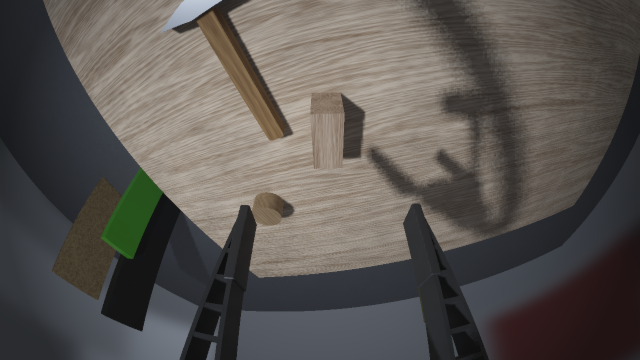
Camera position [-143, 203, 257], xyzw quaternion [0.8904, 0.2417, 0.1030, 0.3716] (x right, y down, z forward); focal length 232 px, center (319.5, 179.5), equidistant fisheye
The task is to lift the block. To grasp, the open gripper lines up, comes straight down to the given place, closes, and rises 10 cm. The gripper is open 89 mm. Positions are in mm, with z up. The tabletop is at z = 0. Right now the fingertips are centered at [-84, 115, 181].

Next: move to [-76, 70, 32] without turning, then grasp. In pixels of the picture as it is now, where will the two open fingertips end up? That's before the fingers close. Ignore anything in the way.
[273, 132] and [349, 131]

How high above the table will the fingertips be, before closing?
32 mm

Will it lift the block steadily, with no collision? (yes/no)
yes

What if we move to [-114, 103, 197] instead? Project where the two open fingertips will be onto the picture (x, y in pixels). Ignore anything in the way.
[194, 231] and [357, 235]

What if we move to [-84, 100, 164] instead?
[251, 206] and [385, 205]

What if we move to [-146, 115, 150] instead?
[176, 143] and [315, 136]

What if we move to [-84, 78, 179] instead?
[239, 238] and [366, 239]

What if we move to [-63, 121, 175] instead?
[291, 213] and [431, 209]

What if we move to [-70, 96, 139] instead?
[272, 189] and [387, 188]

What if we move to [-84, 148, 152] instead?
[282, 143] and [431, 145]

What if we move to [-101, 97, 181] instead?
[219, 220] and [365, 221]
